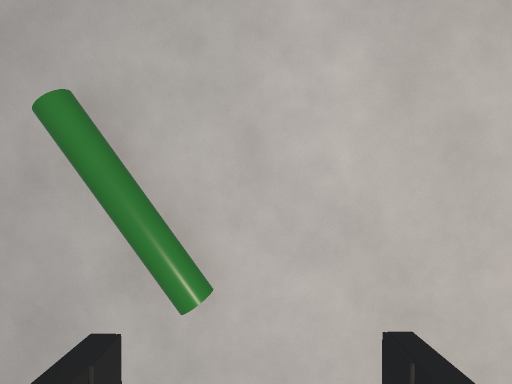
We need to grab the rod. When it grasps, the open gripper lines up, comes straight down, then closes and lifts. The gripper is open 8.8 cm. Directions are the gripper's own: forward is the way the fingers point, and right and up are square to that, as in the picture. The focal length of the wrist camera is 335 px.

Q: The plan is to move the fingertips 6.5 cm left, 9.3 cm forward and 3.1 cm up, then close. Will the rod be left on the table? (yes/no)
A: yes
